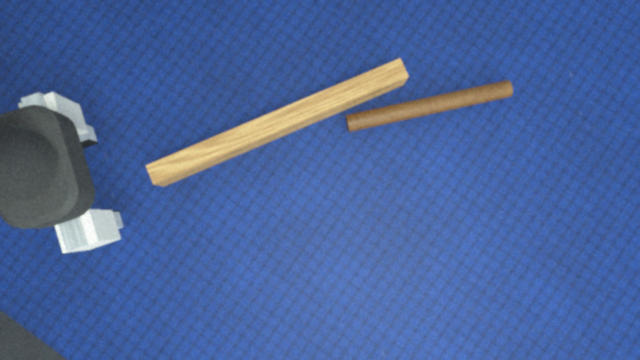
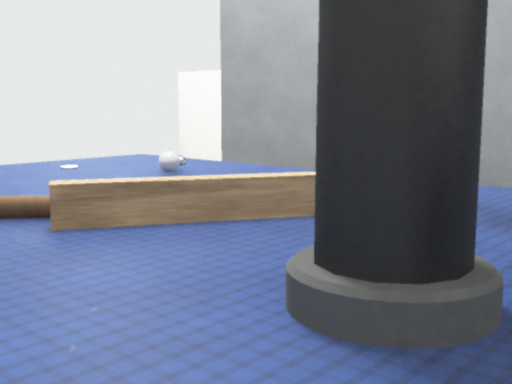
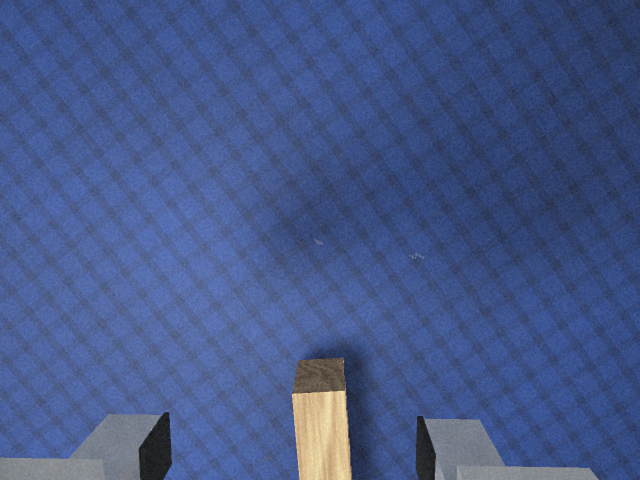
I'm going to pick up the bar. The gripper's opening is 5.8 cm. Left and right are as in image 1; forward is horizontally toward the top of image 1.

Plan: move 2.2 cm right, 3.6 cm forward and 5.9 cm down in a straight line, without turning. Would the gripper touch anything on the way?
No.
